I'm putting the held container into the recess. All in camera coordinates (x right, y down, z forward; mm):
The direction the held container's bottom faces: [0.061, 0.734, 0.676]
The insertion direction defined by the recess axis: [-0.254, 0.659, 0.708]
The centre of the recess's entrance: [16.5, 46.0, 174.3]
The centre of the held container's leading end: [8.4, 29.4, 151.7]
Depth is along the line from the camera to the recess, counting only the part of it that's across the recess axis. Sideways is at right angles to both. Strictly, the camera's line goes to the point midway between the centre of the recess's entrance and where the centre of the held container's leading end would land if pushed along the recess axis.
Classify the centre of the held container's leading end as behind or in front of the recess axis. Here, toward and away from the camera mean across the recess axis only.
In front
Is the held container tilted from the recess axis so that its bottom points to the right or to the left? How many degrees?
18° right
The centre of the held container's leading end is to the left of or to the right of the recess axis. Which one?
Left
